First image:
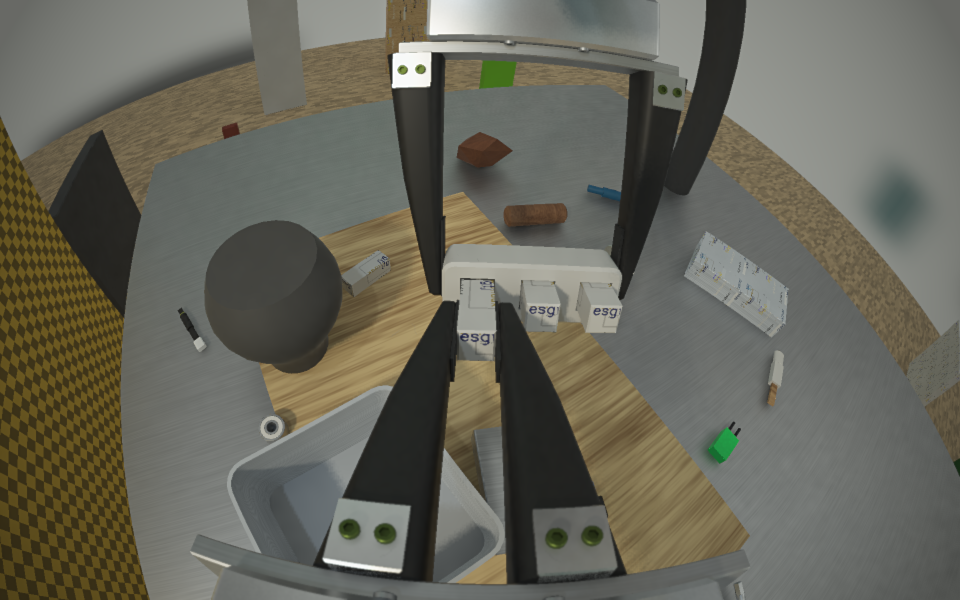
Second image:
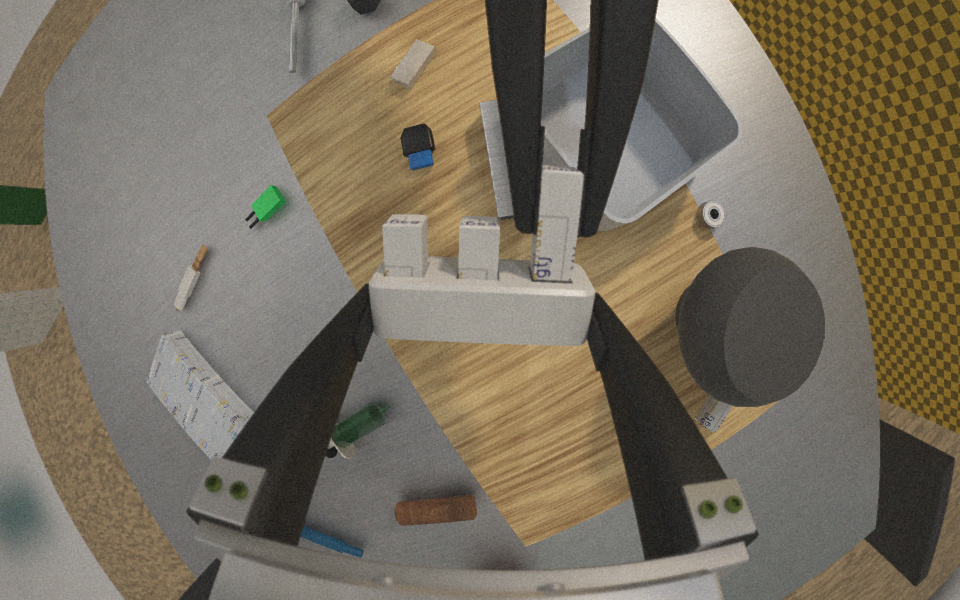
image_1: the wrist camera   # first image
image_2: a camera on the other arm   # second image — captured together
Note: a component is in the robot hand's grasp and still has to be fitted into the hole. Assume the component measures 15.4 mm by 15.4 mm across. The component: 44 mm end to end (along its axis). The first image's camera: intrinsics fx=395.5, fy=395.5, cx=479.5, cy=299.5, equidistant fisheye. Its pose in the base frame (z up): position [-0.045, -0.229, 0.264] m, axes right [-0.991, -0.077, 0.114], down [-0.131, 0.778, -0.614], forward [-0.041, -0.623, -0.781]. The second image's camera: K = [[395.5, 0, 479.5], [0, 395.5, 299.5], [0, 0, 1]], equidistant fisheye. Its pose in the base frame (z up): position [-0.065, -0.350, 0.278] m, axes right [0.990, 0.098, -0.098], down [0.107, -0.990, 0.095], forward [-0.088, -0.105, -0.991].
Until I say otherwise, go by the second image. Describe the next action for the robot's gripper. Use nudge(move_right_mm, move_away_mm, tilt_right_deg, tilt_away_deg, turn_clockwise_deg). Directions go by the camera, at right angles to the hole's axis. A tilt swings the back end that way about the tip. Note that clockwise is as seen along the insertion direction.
nudge(-0.1, 0.5, 0, 0, 0)
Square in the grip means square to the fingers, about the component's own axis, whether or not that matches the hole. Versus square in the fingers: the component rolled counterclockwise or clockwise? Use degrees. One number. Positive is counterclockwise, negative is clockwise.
0
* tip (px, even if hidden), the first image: (477, 293)
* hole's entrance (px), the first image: (477, 293)
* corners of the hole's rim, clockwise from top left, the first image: (460, 277), (495, 278), (493, 308), (459, 307)
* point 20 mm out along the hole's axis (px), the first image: (476, 315)
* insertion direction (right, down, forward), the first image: [0.01, -0.51, 0.86]
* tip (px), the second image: (549, 274)
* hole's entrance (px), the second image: (549, 274)
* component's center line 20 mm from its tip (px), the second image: (554, 228)
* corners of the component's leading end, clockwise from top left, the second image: (531, 267), (562, 268), (568, 281), (535, 280)
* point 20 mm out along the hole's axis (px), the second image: (554, 228)
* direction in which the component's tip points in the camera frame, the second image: [-0.03, 0.89, 0.46]
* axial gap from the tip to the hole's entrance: 0.2 mm
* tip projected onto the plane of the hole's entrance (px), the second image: (549, 274)
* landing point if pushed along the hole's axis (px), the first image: (477, 292)
